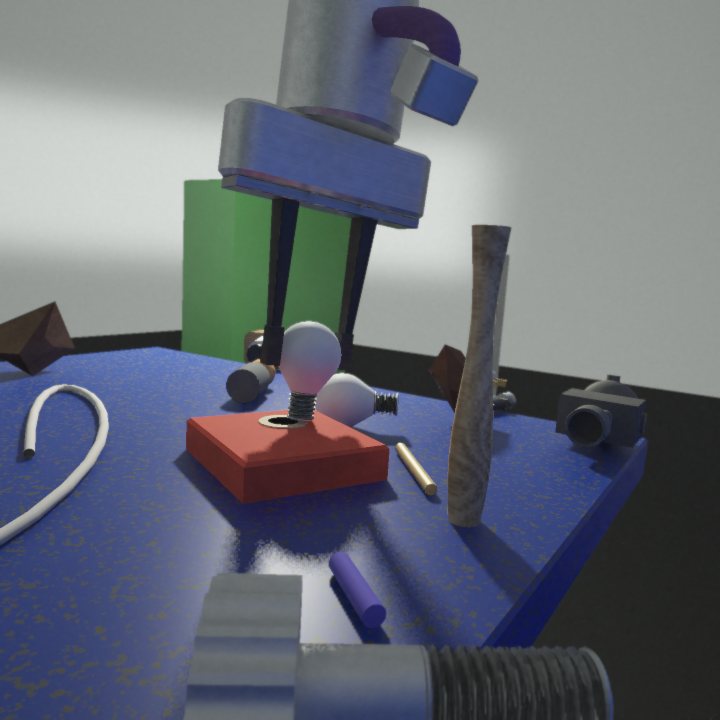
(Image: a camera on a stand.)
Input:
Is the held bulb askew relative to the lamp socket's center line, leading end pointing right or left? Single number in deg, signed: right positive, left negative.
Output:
-5
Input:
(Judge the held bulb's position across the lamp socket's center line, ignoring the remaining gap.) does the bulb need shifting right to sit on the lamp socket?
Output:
no
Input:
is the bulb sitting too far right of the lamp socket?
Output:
yes
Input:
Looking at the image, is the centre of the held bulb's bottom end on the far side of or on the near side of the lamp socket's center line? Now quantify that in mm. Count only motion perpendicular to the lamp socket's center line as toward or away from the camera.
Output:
Unclear from this view: somewhere between 1.0 mm to the near side and 10.0 mm to the far side. A closer look or another angle would help.
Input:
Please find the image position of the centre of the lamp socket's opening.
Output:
x=283, y=420
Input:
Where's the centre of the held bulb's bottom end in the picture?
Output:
x=300, y=418
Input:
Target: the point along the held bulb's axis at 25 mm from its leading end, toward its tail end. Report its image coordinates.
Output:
x=305, y=377
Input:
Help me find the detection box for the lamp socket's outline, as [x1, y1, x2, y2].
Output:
[267, 417, 298, 424]
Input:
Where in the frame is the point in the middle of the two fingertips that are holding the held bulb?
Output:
x=306, y=366
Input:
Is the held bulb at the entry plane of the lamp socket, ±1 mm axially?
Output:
Yes
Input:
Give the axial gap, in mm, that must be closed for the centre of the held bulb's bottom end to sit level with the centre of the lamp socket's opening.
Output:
0.9 mm
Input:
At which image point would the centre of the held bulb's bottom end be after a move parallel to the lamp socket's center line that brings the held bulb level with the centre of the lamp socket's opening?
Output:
x=300, y=419
